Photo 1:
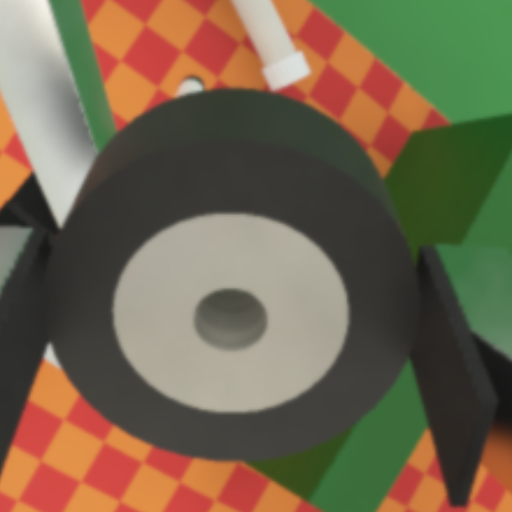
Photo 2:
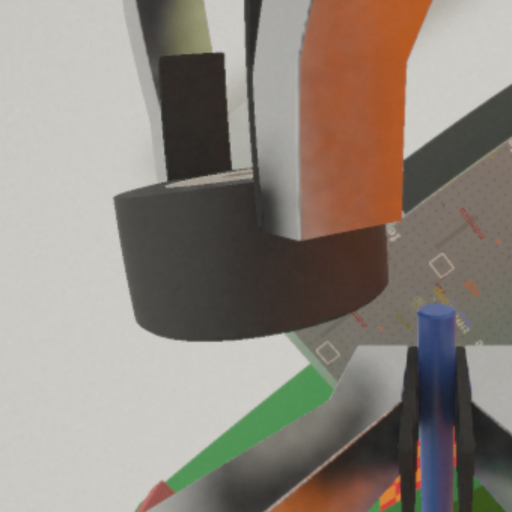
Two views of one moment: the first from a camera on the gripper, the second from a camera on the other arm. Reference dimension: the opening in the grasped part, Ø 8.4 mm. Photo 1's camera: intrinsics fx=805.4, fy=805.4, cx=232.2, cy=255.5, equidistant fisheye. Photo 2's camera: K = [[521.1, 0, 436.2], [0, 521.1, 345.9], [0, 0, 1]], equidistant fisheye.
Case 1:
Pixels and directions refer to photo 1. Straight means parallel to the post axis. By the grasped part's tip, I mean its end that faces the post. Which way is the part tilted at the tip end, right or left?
Left

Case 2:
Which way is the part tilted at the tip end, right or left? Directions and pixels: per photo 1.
Left

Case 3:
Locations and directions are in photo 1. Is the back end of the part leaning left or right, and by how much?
Right, 2°

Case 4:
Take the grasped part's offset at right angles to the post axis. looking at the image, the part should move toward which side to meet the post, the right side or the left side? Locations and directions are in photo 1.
the left side

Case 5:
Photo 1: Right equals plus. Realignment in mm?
-15 mm

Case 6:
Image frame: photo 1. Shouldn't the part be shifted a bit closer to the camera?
No

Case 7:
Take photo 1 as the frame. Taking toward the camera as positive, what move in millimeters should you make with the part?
-25 mm

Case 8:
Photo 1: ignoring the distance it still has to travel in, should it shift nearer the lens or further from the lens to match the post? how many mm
further from the lens, 25 mm
